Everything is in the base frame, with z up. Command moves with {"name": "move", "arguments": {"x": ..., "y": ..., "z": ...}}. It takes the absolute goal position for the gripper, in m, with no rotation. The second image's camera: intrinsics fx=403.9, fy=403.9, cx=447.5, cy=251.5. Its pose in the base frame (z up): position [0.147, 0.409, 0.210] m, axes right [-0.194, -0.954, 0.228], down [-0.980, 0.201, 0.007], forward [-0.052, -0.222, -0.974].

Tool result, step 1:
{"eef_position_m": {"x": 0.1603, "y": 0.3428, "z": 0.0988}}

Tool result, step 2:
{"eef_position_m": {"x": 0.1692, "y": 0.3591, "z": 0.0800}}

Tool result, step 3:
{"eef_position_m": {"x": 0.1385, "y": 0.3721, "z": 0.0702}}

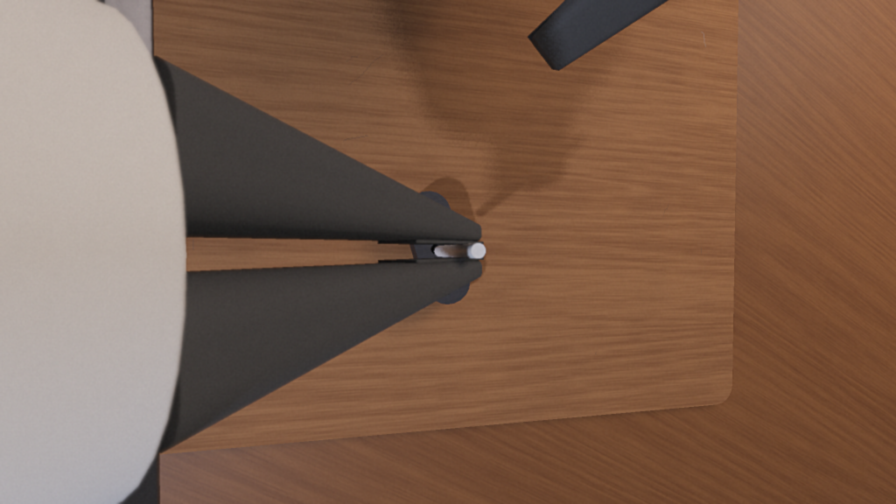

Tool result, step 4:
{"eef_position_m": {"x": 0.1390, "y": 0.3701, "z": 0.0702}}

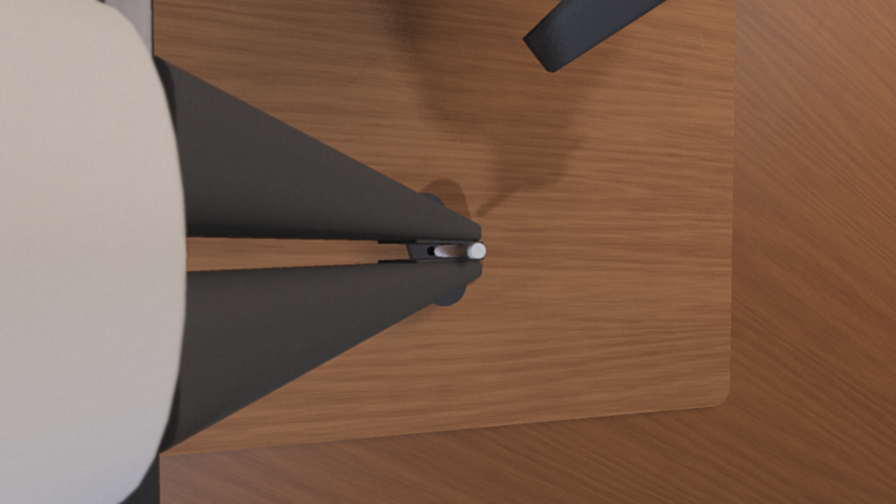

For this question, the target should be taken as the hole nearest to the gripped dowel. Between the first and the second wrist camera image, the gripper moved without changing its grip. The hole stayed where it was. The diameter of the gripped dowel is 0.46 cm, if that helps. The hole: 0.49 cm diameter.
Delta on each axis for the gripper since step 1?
{"x": -0.0213, "y": 0.0273, "z": -0.0286}
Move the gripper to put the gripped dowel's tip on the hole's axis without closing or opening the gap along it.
{"name": "move", "arguments": {"x": 0.1390, "y": 0.3701, "z": 0.0702}}
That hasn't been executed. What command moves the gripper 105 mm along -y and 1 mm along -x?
{"name": "move", "arguments": {"x": 0.1380, "y": 0.2651, "z": 0.0702}}
